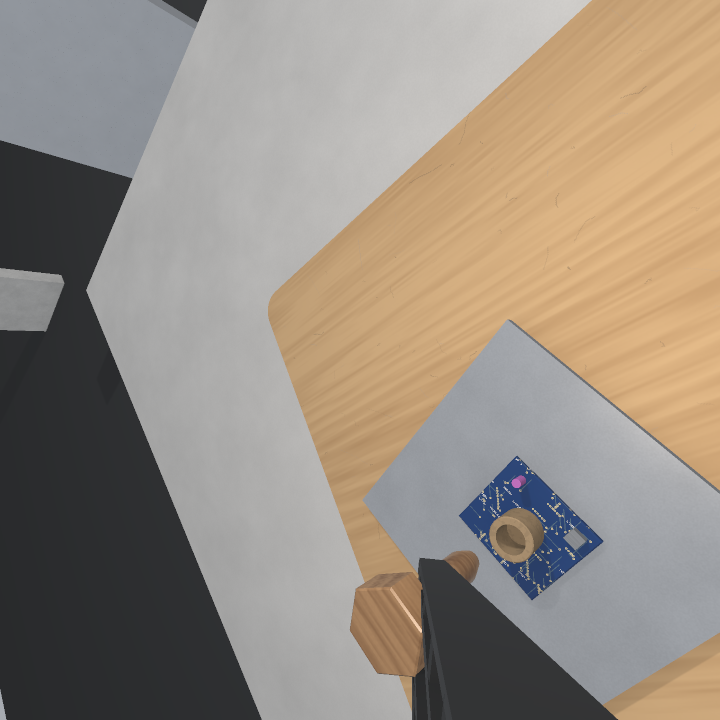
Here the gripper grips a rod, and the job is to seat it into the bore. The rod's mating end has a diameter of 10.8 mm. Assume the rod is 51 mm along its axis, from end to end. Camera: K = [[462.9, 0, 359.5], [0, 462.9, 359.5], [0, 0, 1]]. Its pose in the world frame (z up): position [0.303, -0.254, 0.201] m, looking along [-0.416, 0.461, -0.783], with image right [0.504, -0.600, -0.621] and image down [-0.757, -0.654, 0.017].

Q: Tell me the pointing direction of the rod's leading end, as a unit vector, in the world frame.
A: [0.00, 0.00, -1.00]
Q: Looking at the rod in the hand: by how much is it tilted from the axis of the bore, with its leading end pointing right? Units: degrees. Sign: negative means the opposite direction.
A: 0
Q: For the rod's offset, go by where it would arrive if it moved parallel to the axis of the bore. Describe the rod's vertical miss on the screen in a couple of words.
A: Too far up
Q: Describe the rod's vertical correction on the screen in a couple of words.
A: Move it down
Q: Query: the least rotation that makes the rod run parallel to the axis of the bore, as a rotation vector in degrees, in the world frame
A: [0, 0, 0]
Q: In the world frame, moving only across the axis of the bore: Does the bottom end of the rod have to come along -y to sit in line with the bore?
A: Yes
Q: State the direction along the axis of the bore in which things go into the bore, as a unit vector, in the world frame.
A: [0.00, 0.00, -1.00]
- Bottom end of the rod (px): (469, 560)
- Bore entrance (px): (510, 539)
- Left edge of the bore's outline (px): (495, 536)
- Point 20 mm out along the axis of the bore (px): (490, 557)
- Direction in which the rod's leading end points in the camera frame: [0.62, -0.02, 0.78]
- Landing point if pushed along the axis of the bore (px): (504, 532)
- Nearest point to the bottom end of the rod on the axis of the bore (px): (475, 570)
